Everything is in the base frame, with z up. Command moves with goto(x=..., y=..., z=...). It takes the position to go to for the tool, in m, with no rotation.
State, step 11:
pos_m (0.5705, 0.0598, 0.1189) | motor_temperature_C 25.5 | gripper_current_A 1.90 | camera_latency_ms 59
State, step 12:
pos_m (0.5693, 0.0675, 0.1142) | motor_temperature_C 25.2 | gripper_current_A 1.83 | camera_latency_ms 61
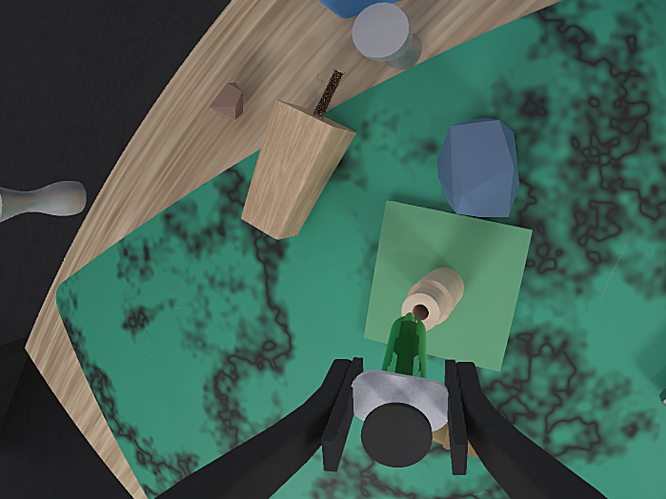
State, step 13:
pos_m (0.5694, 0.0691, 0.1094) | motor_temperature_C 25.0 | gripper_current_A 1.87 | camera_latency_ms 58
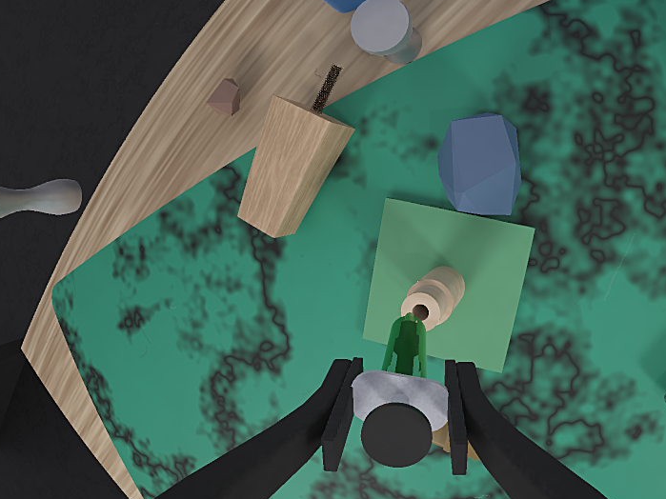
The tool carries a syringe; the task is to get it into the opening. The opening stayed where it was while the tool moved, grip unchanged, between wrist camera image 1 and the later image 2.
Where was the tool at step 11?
(0.5705, 0.0598, 0.1189)

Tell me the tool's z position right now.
0.1094

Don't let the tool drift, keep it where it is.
goto(x=0.5694, y=0.0691, z=0.1094)
